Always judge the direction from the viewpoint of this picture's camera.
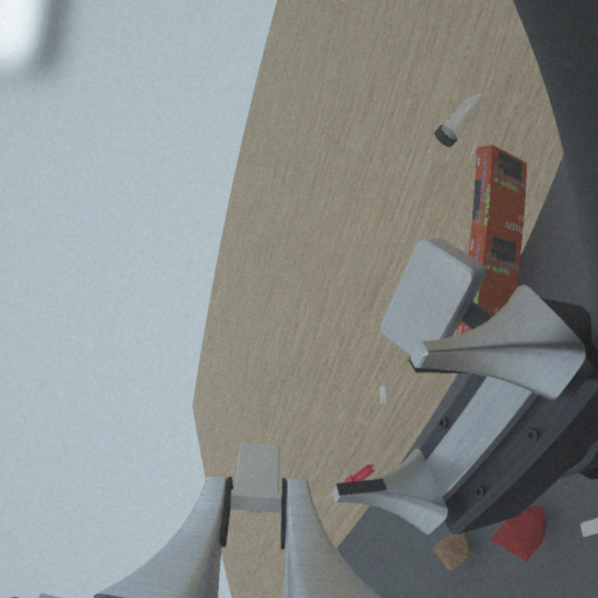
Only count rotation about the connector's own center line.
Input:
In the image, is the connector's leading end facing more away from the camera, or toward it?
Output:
away

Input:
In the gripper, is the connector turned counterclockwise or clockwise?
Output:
clockwise
